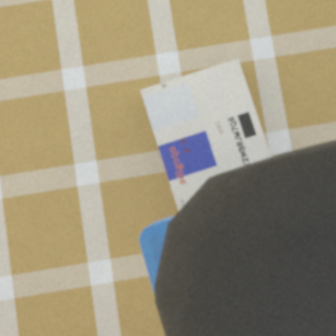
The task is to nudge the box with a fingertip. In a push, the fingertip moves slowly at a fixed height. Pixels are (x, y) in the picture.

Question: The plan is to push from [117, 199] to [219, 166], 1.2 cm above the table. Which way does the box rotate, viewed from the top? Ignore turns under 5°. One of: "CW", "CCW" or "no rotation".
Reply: CCW
